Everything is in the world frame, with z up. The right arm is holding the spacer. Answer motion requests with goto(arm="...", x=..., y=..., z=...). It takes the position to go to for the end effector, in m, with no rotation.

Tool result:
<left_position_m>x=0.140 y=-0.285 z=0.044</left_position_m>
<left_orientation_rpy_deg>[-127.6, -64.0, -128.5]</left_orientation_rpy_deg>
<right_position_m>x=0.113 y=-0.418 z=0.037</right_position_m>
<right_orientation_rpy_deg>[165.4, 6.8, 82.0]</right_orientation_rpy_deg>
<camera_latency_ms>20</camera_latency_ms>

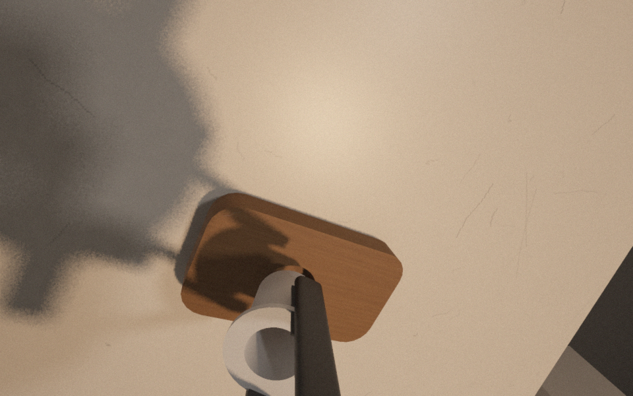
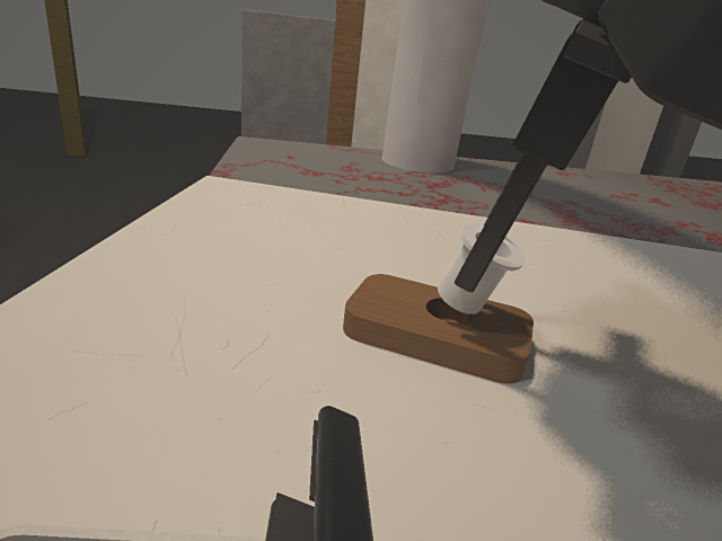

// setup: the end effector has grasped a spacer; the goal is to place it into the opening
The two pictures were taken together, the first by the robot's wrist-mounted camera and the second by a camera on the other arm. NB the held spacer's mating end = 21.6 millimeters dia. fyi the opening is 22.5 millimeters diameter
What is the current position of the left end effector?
x=0.140 y=-0.285 z=0.044
